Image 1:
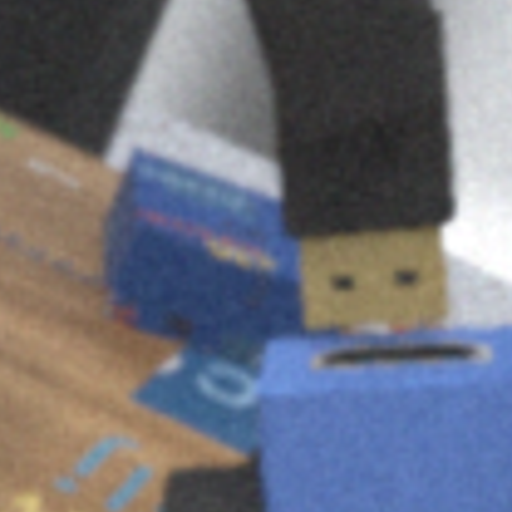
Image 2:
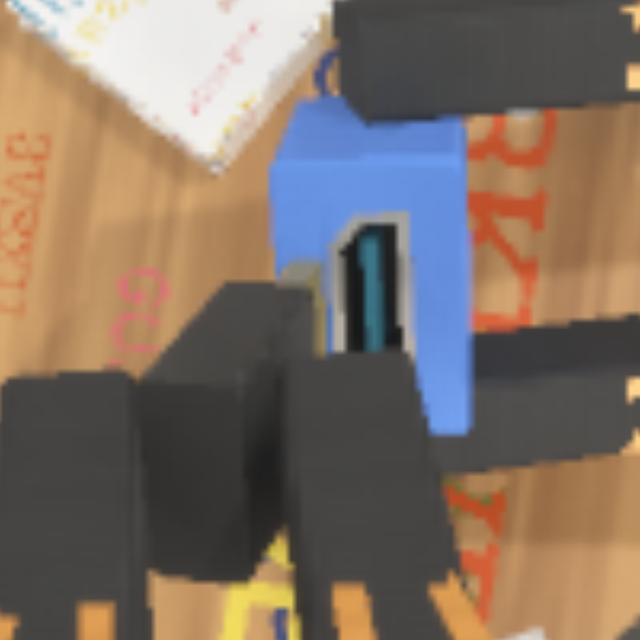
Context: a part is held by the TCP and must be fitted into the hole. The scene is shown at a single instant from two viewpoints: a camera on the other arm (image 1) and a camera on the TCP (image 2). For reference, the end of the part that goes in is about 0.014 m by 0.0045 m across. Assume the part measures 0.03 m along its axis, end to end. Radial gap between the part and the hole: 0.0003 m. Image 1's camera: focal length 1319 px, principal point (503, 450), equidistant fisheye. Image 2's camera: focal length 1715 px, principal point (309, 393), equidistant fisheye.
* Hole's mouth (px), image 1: (400, 354)
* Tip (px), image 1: (379, 322)
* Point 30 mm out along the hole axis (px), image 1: (385, 32)
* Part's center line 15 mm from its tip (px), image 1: (367, 170)
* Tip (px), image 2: (302, 331)
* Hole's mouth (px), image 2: (372, 303)
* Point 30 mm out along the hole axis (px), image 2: (349, 446)
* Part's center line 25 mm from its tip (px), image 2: (212, 458)
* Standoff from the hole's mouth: 0.0015 m
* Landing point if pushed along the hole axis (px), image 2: (304, 325)
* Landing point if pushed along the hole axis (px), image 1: (379, 337)
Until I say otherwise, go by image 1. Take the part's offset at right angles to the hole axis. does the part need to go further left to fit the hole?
no
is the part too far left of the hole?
yes
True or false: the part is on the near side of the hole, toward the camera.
False
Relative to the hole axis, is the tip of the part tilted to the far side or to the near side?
Near side
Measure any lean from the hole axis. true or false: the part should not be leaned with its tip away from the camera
false
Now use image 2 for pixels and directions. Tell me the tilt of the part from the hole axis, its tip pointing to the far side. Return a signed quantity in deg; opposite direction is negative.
-4
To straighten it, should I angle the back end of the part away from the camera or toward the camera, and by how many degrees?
Toward the camera, 4 degrees
